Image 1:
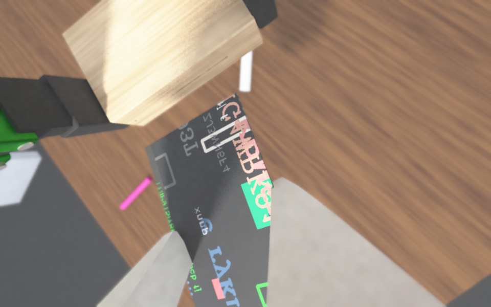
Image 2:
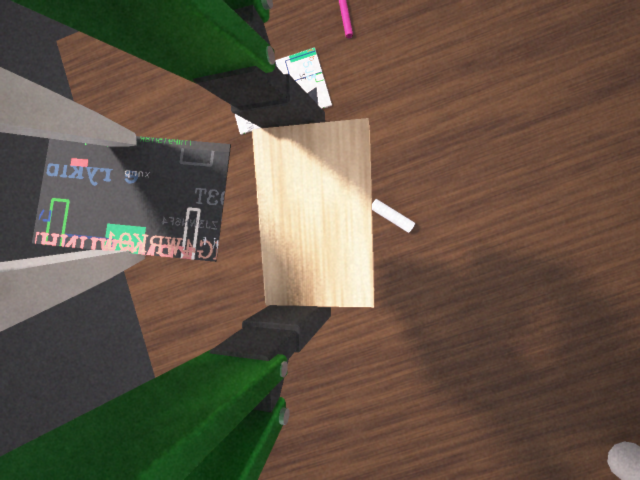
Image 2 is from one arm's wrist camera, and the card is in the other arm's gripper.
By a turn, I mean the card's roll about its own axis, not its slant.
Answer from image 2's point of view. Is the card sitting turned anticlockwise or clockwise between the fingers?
Clockwise
